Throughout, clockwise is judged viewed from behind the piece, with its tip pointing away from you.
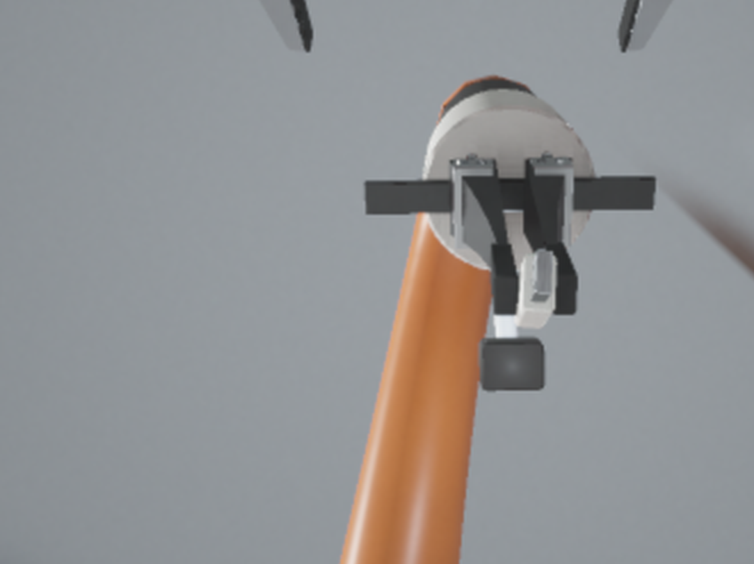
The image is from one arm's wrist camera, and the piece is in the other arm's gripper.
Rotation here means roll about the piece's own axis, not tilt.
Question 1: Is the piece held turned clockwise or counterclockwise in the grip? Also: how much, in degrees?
counterclockwise, 6°
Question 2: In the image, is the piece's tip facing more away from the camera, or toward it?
toward
